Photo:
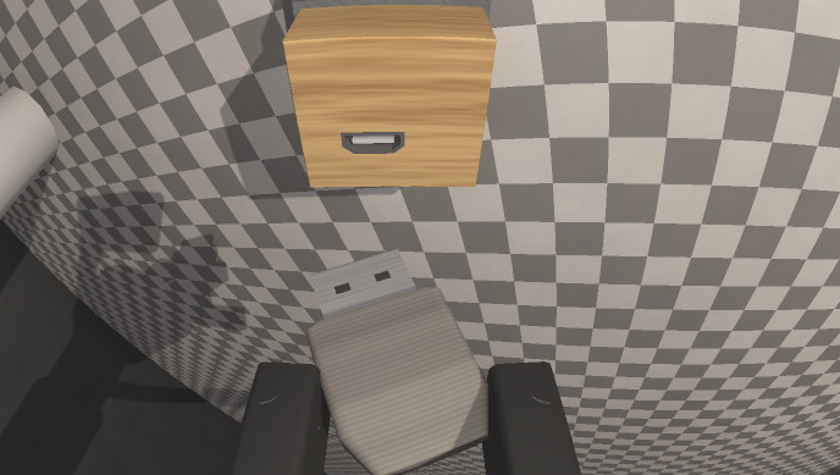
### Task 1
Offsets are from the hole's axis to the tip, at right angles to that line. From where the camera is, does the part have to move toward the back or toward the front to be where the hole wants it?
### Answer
back
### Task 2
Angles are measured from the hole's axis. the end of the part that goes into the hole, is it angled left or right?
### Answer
left
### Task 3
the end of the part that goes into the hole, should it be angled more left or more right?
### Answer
right
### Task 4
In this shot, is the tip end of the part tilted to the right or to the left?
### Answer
It's tilted to the left.
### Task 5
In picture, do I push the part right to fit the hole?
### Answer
Yes
